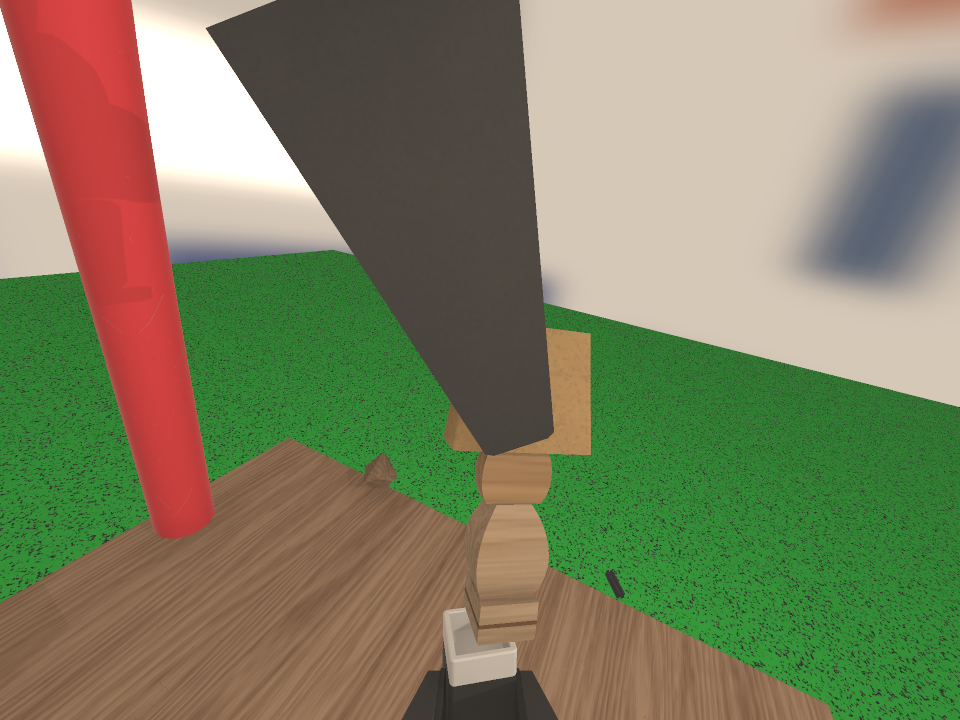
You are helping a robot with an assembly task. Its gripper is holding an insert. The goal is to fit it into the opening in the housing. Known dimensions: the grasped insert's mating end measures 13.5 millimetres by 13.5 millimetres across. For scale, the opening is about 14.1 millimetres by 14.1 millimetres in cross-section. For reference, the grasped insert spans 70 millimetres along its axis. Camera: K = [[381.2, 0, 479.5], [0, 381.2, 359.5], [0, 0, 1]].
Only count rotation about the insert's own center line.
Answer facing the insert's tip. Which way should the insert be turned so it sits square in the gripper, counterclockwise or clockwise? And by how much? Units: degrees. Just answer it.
counterclockwise, 14°
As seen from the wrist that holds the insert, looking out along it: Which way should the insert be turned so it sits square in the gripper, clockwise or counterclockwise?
clockwise
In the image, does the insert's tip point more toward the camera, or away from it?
away
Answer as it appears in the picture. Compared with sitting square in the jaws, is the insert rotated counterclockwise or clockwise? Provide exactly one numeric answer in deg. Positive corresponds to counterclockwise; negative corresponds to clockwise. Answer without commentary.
14
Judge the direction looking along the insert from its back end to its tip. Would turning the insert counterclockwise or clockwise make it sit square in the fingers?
clockwise
